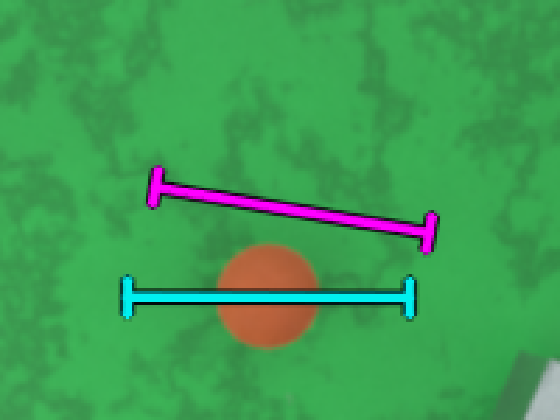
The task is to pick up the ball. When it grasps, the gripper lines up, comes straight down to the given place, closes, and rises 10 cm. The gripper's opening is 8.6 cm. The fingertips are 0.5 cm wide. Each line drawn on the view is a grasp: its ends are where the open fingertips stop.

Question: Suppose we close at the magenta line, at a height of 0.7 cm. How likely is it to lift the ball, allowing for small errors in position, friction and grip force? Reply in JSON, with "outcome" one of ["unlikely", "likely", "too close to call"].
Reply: {"outcome": "unlikely"}
